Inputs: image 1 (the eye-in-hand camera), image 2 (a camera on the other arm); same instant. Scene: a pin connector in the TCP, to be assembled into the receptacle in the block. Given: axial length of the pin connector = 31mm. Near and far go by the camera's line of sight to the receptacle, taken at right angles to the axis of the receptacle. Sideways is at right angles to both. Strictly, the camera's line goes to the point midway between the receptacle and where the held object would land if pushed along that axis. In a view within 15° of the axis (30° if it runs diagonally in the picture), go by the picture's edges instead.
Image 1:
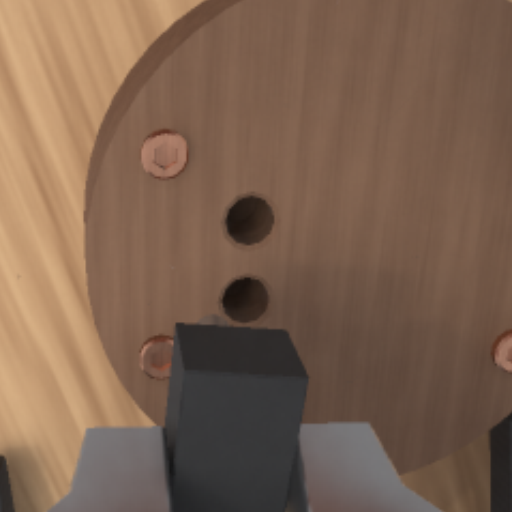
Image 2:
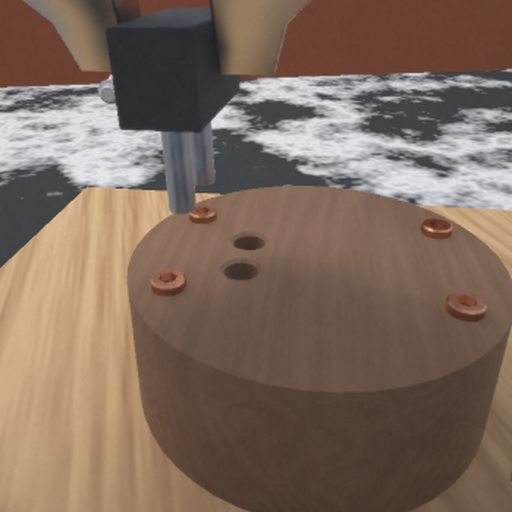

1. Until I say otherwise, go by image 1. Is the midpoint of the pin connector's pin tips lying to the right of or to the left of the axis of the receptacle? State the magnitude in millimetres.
left, 11.6 mm

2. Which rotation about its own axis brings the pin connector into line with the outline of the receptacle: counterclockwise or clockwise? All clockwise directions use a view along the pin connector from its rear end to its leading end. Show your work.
Across its leading end, its midline runs from x=190, y=372 to x=222, y=374
Matched to the receptacle, that would run from x=189, y=373 to x=222, y=372
So it's rolled about 4° clockwise
So: counterclockwise

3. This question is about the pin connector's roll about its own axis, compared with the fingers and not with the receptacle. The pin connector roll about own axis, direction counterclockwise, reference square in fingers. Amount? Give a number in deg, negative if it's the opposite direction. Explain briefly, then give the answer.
Across its leading end, its midline runs from x=190, y=372 to x=222, y=374
Square in the fingers, that would run from x=189, y=373 to x=222, y=372
So it's rolled about 4° clockwise
So: -4

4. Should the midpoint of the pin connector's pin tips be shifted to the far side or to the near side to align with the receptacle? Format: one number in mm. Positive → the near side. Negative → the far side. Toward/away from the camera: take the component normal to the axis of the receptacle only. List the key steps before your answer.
Image 1: leading end at x=206, y=373, receptacle at x=248, y=262
Image 2: leading end at x=193, y=193, receptacle at x=245, y=254
Let g be the gap along the axis, d the offset away from image 1's camera, and s the offset to the right in image 1
s ≈ -11.6 mm
In image 1 it looks 9.7 mm out along the axis: 0.3 g + 0.95 d + 0.12 s = 9.7
In image 2 it looks 11.1 mm out along the axis: 0.86 g - 0.48 d + 0.14 s = 11.1
Solving: g = 18.1 mm, d = 6.0 mm
So: 6.0

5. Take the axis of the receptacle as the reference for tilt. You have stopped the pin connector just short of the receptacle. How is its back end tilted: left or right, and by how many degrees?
Left, 2°

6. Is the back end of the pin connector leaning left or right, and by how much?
Left, 2°
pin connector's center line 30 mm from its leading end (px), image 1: x=230, y=477
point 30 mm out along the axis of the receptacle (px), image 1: x=286, y=327
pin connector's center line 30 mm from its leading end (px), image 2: x=178, y=22
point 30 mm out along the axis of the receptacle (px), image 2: x=244, y=116
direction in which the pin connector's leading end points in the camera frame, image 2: [0.04, 0.90, 0.44]
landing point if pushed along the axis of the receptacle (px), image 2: x=197, y=277
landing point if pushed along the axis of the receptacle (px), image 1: x=192, y=330

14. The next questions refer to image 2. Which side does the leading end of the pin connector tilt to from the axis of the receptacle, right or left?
right
